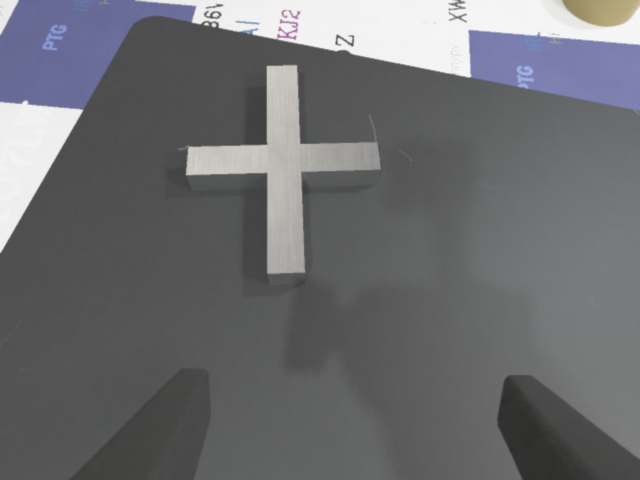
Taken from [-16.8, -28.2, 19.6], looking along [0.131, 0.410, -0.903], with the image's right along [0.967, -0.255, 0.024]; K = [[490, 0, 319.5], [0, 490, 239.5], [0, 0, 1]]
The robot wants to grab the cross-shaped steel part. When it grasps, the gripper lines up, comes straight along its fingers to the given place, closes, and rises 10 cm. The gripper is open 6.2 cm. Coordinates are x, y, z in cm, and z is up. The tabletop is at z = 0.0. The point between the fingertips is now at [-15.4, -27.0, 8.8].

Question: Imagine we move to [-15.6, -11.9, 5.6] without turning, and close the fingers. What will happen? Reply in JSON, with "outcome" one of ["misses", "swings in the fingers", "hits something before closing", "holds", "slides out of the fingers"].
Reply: {"outcome": "misses"}

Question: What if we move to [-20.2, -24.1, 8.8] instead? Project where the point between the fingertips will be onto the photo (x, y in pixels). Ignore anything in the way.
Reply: [117, 320]

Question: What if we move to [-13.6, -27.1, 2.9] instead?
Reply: [395, 412]
